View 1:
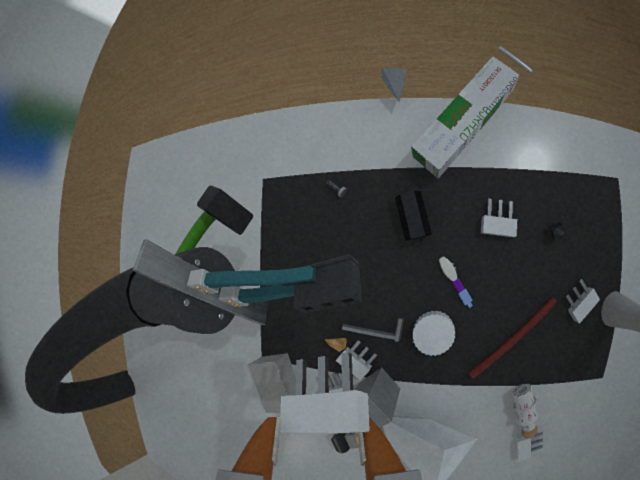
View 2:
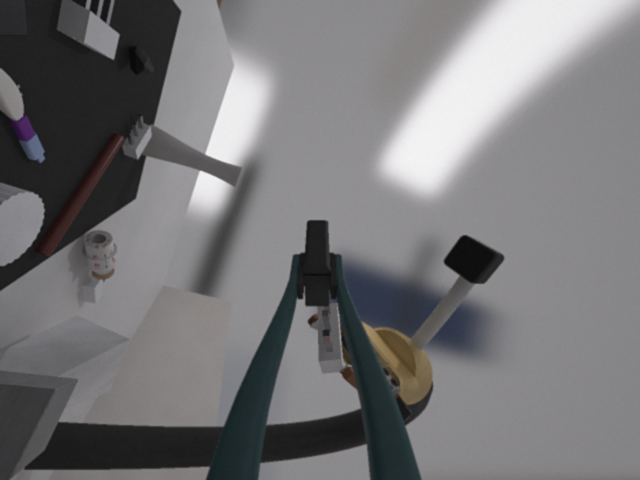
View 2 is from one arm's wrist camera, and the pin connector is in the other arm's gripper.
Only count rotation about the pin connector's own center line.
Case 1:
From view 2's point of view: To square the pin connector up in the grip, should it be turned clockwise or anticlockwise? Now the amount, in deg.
Anticlockwise, 29.7 degrees
